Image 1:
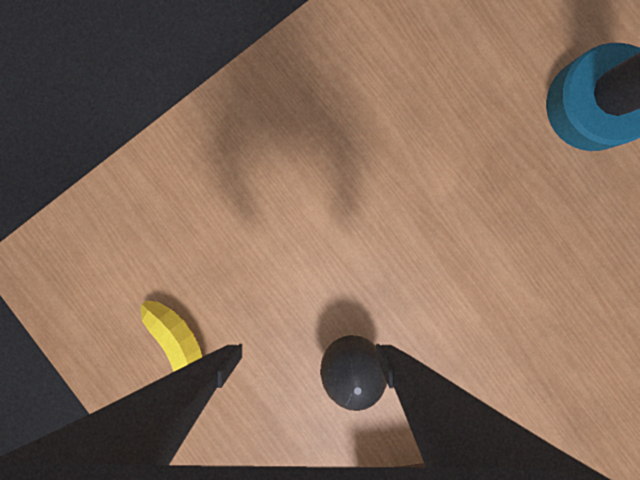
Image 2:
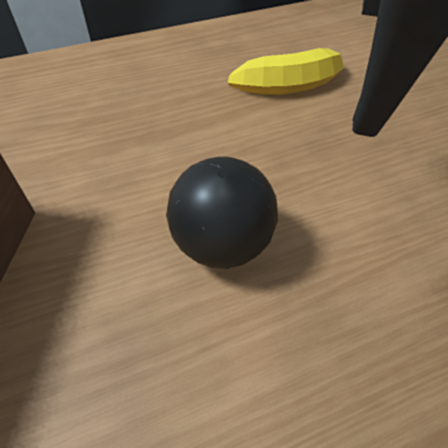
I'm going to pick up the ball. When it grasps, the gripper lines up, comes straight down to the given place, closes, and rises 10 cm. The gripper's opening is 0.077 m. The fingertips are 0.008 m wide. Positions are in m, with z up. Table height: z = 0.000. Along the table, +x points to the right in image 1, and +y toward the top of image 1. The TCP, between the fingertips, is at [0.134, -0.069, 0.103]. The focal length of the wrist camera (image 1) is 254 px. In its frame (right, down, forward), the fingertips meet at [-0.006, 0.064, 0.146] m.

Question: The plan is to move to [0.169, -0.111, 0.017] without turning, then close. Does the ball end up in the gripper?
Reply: Yes

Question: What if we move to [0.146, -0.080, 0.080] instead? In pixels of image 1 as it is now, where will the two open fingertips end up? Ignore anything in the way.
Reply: [271, 351] and [386, 351]

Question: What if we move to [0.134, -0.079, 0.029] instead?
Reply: [270, 324] and [358, 324]

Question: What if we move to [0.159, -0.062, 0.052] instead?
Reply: [296, 312] and [395, 312]

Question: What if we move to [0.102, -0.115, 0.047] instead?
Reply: [226, 376] and [321, 376]

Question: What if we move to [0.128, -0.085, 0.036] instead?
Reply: [261, 333] and [353, 333]

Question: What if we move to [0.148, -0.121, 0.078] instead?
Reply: [275, 410] and [389, 411]

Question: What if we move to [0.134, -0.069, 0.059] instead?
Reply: [261, 324] and [364, 324]

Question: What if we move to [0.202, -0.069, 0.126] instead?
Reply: [367, 372] and [528, 373]
